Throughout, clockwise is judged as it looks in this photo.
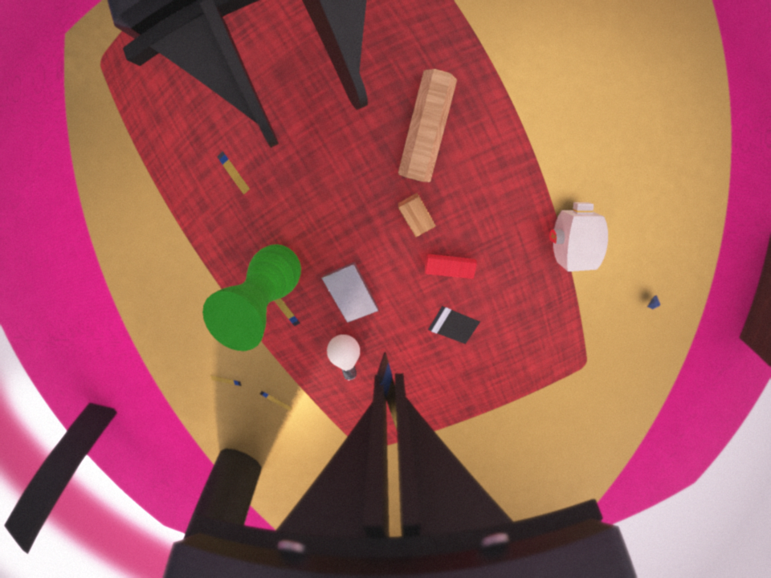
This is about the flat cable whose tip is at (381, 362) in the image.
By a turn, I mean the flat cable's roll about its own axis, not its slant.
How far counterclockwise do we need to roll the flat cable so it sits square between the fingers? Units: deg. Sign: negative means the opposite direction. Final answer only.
15
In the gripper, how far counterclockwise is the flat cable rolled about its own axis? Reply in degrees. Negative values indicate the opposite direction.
-15
